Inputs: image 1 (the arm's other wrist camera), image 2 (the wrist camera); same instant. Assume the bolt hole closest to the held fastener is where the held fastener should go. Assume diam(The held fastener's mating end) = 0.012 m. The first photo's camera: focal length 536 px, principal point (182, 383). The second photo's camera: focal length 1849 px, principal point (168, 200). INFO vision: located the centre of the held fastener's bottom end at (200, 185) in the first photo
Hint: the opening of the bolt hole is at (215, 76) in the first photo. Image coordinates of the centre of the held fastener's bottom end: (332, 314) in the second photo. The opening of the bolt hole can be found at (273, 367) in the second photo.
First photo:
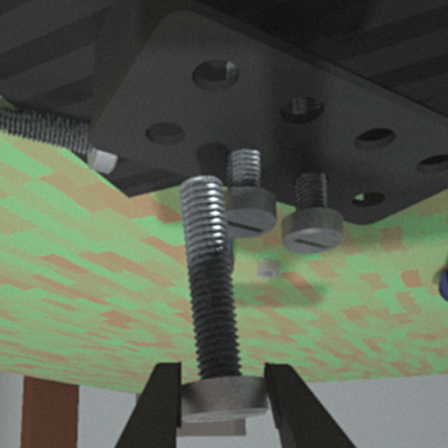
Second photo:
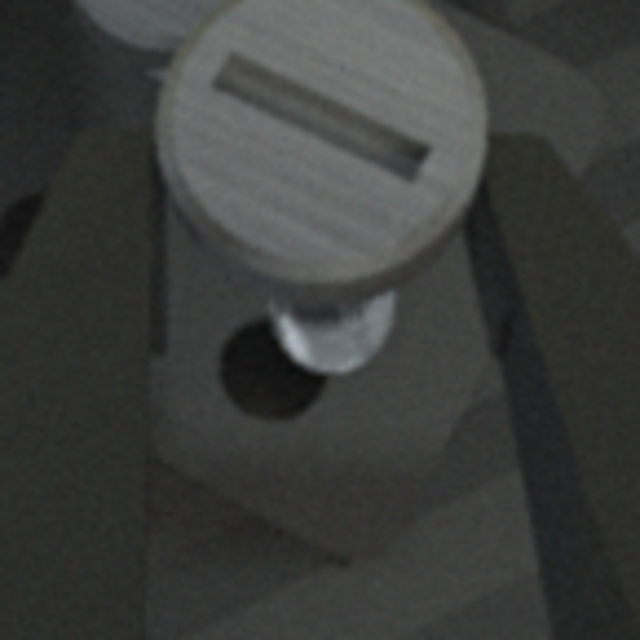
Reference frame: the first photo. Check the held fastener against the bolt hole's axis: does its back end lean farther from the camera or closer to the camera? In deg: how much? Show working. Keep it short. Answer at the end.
Leading end at (200, 185)
50 mm back along its center line: (219, 368)
If it were straight, that would be at (199, 369)
The difference has a component of 0.3 px farther from the camera
At about 0.62 px/mm, that's 0.3 / 0.62 = 0.5 mm
Its back end leans asin(0.5 / 50) = 1° that way, so its leading end points closer to the camera
Final answer: farther, 1°

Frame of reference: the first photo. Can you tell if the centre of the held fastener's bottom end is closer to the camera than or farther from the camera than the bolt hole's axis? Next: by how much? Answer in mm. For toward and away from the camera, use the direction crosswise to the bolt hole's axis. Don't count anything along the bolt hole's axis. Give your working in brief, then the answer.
Leading end at (200, 185), bolt hole at (215, 76)
Gap along the axis ≈ 32.7 mm
Pushed straight in, it lands at (201, 74)
Its miss has a component of 2.3 px closer to the camera
Scale that way ≈ 2.52 px/mm
Offset = 2.3 / 2.52 = 0.9 mm
Final answer: closer, 0.9 mm

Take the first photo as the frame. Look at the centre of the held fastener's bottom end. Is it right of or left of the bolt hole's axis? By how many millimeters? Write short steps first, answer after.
Leading end at (200, 185), bolt hole at (215, 76)
Gap along the axis ≈ 32.7 mm
Pushed straight in, it lands at (201, 74)
Its miss has a component of 14.3 px left
Scale that way ≈ 3.6 px/mm
Offset = 14.3 / 3.6 = 4.0 mm
Final answer: left, 4.0 mm

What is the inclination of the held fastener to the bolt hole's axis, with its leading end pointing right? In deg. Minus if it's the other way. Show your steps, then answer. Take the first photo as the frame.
Leading end at (200, 185)
50 mm back along its center line: (219, 368)
If it were straight, that would be at (199, 369)
The difference has a component of 19.9 px right
At about 3.89 px/mm, that's 19.9 / 3.89 = 5.1 mm
Its back end leans asin(5.1 / 50) = 6° that way, so its leading end points left
Final answer: -6
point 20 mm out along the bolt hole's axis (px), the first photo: (215, 143)
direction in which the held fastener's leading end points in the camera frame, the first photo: [-0.09, -0.99, 0.13]
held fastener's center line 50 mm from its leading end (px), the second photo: (323, 171)
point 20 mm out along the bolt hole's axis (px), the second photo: (284, 332)
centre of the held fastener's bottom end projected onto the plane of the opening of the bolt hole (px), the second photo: (307, 373)

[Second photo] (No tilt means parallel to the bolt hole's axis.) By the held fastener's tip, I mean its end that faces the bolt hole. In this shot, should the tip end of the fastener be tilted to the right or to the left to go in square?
It should be tilted to the left.

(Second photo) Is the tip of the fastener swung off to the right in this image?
Yes.

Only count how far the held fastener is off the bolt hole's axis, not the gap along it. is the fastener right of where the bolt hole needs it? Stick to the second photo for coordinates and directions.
yes

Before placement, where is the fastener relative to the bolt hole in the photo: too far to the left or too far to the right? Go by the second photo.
It's too far to the right.
